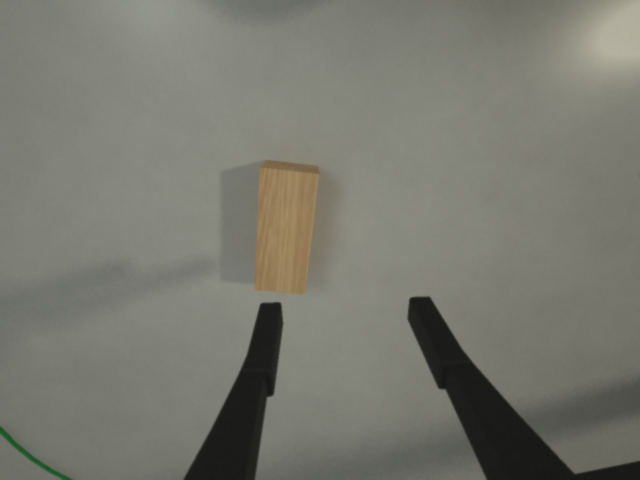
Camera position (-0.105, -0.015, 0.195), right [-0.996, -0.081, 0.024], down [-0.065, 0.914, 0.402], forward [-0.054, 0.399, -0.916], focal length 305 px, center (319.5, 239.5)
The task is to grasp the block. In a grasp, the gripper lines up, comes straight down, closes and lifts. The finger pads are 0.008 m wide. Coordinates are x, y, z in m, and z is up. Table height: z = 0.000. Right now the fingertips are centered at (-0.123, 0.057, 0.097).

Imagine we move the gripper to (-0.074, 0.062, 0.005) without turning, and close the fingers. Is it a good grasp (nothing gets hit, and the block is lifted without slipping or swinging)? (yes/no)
no
